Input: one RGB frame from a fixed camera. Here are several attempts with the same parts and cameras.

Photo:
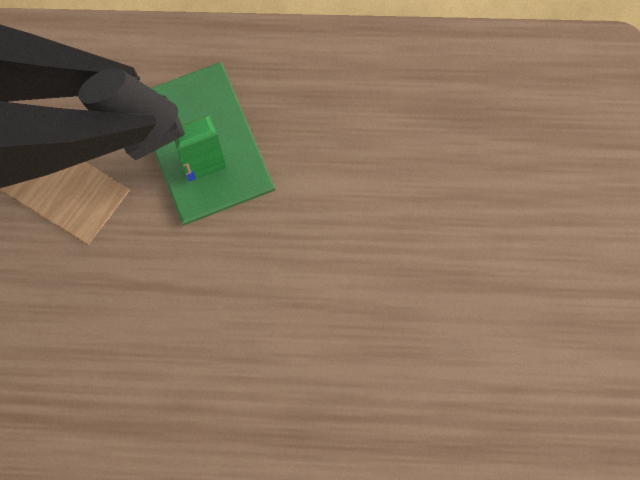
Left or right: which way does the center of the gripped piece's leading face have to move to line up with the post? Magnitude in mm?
Right, 15.6 mm
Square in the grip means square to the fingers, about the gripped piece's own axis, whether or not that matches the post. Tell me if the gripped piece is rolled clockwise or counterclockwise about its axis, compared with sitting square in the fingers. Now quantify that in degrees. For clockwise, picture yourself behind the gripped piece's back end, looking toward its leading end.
0 degrees
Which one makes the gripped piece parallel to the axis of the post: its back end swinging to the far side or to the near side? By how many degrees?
Far side, 1 degree
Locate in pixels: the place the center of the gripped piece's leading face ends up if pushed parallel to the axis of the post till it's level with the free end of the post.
[157, 141]
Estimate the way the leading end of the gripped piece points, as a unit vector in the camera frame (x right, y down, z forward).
[0.29, 0.28, 0.92]

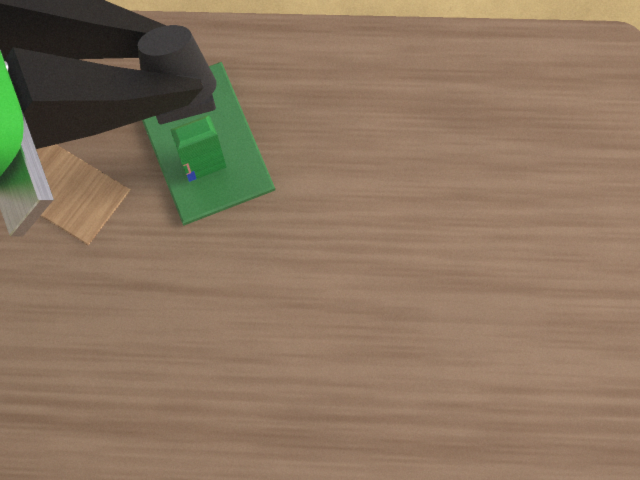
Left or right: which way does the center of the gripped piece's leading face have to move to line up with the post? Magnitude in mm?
Right, 0.2 mm
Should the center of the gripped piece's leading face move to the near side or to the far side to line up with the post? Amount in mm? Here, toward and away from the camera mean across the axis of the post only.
Near side, 1.7 mm
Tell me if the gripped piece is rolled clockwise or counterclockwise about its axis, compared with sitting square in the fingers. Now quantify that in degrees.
Clockwise, 6 degrees
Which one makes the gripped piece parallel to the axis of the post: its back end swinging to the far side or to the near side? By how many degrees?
Far side, 2 degrees
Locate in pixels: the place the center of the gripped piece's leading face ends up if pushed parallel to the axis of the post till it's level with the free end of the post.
[191, 126]
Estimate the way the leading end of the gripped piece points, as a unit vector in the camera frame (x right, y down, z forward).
[0.05, 0.35, 0.94]

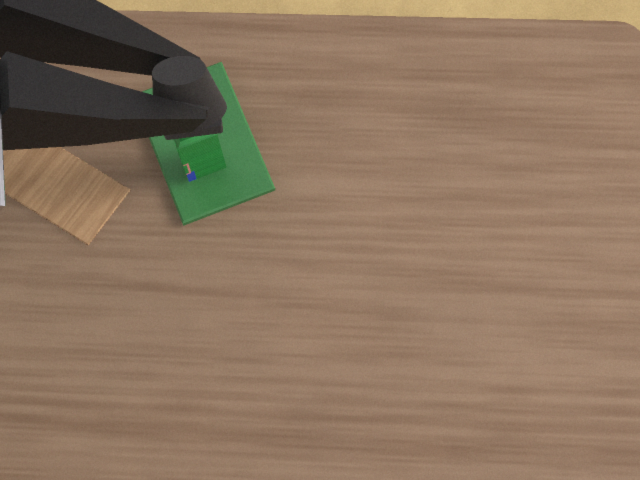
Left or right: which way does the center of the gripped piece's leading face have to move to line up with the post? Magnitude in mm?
Left, 1.2 mm
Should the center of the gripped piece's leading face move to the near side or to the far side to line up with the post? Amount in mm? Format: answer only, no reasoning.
Far side, 1.4 mm
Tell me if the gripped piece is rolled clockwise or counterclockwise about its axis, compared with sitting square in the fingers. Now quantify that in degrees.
0 degrees
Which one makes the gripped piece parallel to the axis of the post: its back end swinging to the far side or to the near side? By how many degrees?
Far side, 7 degrees
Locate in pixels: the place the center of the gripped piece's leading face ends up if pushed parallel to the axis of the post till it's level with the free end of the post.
[196, 131]
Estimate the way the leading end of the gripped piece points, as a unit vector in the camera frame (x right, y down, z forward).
[0.02, 0.28, 0.96]

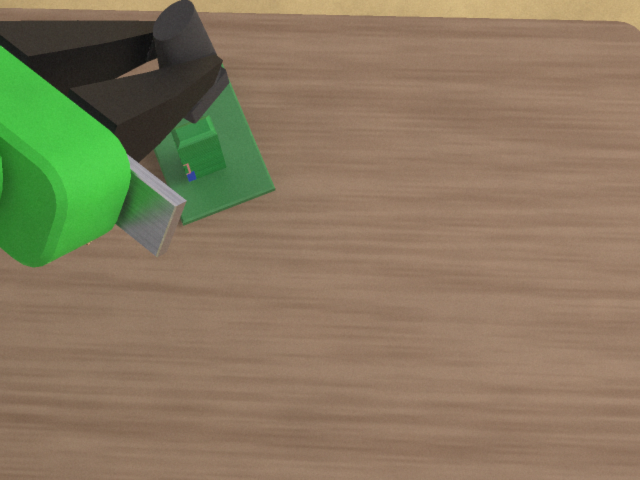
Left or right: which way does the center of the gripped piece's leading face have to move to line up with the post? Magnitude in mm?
Left, 5.7 mm
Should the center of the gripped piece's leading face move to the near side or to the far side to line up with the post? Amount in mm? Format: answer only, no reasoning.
Near side, 1.5 mm
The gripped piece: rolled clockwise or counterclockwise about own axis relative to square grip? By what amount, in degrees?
Counterclockwise, 5 degrees
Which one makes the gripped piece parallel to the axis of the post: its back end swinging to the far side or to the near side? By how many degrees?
Near side, 6 degrees
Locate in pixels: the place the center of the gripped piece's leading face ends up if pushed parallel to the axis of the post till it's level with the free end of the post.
[205, 122]
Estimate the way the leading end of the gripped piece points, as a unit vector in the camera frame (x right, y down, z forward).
[0.10, 0.46, 0.88]

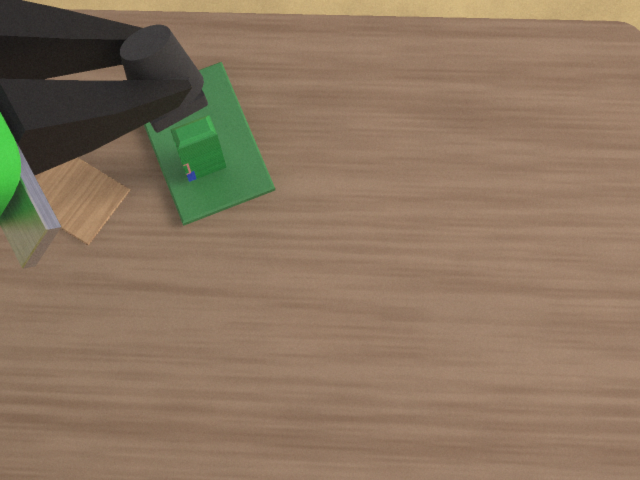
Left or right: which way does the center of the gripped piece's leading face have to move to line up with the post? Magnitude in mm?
Right, 4.3 mm
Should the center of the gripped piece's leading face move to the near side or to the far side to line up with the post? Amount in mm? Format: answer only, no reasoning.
Far side, 2.1 mm
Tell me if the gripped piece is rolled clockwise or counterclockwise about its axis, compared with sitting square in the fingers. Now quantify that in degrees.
0 degrees
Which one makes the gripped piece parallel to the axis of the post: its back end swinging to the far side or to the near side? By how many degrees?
0 degrees
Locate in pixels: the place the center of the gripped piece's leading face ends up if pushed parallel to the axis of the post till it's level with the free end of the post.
[184, 137]
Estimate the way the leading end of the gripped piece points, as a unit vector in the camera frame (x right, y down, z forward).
[0.12, 0.36, 0.93]

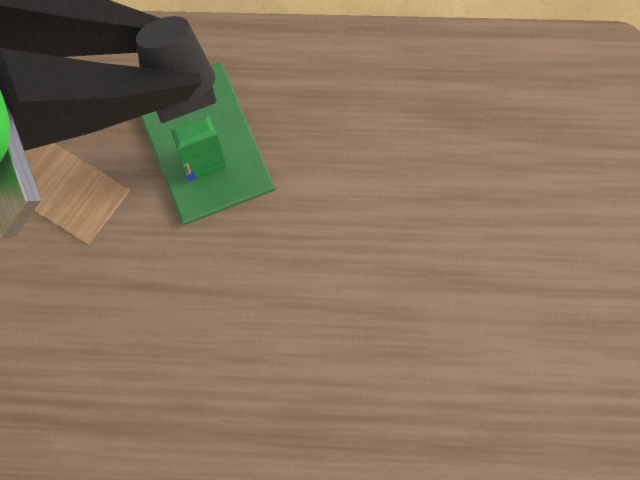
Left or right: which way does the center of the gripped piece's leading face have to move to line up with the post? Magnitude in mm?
0.0 mm
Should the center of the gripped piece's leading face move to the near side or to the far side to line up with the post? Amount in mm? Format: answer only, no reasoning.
0.0 mm
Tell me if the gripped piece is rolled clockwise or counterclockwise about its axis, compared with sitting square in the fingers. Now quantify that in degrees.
0 degrees
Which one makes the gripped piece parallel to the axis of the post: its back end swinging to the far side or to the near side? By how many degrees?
0 degrees
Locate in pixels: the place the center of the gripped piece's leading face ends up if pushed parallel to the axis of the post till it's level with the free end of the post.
[193, 129]
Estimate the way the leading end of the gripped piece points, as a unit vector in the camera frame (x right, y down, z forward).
[0.06, 0.38, 0.92]

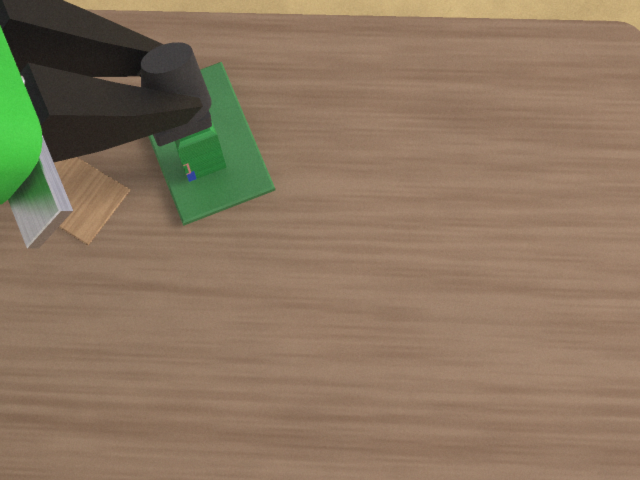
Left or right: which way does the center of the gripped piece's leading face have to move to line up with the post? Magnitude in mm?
Right, 4.6 mm
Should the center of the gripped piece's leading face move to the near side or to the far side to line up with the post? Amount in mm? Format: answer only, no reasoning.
Far side, 0.1 mm
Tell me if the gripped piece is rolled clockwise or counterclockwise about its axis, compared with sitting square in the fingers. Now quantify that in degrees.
0 degrees
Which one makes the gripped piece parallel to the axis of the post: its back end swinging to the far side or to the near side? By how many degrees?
0 degrees
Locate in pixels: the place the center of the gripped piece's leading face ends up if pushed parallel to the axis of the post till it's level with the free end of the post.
[182, 133]
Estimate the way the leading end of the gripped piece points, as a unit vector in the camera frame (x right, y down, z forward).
[0.00, 0.40, 0.92]

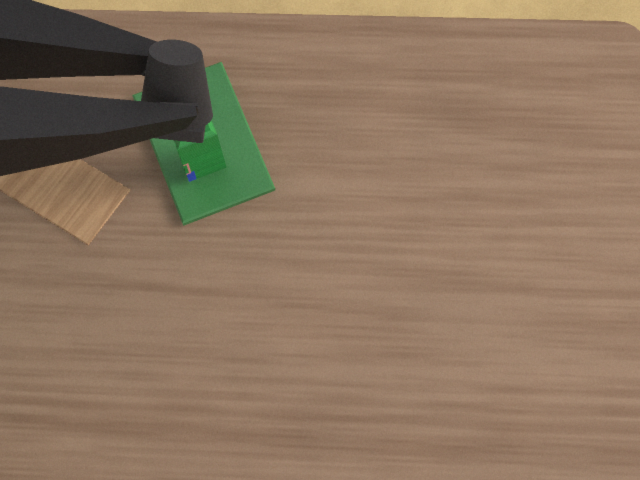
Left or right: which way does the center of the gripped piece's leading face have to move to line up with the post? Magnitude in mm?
Right, 5.8 mm
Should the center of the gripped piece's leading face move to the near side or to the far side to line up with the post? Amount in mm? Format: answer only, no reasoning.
Far side, 0.4 mm
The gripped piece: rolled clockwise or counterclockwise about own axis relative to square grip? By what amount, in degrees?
Clockwise, 17 degrees
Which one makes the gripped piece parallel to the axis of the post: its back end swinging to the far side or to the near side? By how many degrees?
Near side, 3 degrees
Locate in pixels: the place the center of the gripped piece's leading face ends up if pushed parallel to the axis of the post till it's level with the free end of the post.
[180, 134]
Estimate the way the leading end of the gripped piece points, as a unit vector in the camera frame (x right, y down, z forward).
[-0.08, 0.47, 0.88]
